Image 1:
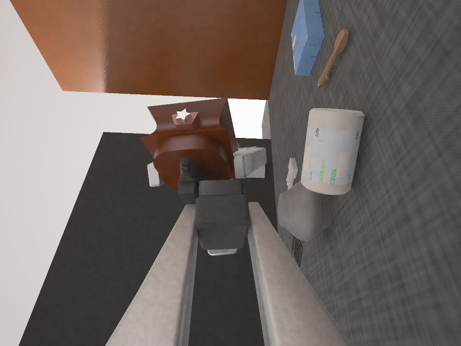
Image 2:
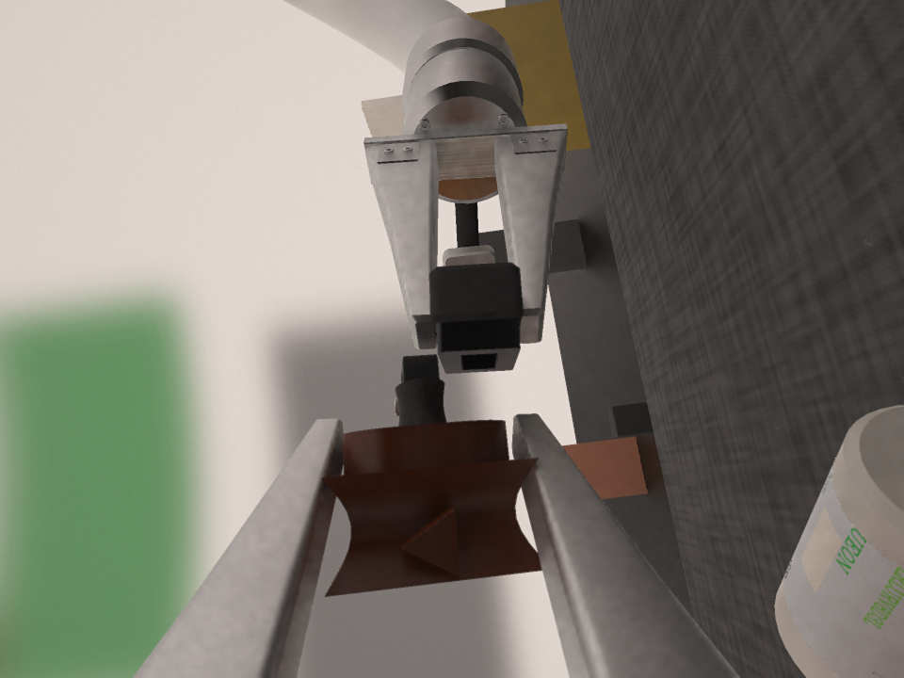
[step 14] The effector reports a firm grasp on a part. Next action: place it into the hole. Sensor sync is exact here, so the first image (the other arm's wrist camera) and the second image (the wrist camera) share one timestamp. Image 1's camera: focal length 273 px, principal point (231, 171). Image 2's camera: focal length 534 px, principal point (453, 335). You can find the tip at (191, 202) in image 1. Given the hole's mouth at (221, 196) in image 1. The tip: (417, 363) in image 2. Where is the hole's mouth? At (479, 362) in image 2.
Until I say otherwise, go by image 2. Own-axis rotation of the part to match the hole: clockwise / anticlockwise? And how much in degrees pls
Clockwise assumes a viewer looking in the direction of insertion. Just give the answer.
9 deg anticlockwise
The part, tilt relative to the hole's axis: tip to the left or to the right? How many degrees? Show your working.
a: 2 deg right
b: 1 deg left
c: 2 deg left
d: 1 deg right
Tip at (417, 363)
50 mm back along its center line: (431, 549)
If it were straight, that would be at (423, 550)
The difference has a component of 8.0 px to the right
At about 3.8 px/mm, that's 8.0 / 3.8 = 2.1 mm
Its rear end leans asin(2.1 / 50) = 2° that way, so its tip points to the left
So: c
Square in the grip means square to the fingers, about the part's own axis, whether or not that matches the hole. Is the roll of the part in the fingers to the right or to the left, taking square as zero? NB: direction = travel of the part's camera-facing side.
Right
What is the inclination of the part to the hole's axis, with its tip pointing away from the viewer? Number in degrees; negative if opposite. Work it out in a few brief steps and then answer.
Tip at (417, 363)
50 mm back along its center line: (431, 549)
If it were straight, that would be at (423, 550)
The difference has a component of 0.1 px toward the viewer
At about 0.64 px/mm, that's 0.1 / 0.64 = 0.2 mm
Its rear end leans asin(0.2 / 50) = 0° that way
So: 0
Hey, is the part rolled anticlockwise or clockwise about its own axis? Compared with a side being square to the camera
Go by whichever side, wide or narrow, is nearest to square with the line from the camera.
Clockwise
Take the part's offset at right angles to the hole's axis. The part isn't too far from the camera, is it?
No, it isn't.
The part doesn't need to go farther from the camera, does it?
Yes, it does.
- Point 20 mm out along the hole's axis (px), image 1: (220, 166)
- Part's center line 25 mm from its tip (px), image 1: (194, 165)
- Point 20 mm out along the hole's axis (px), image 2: (483, 430)
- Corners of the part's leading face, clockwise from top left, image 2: (403, 356), (436, 354), (430, 369), (401, 371)
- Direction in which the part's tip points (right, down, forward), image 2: [-0.09, -0.97, 0.23]
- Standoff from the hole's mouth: 0.6 mm
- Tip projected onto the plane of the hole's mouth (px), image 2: (417, 361)
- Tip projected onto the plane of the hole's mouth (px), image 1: (191, 202)
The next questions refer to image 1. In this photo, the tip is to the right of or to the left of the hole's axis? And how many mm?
17.0 mm left
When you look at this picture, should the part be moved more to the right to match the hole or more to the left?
right
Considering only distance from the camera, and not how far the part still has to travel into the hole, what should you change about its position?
Move it closer to the camera
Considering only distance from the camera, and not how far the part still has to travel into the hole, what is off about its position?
It is too far from the camera
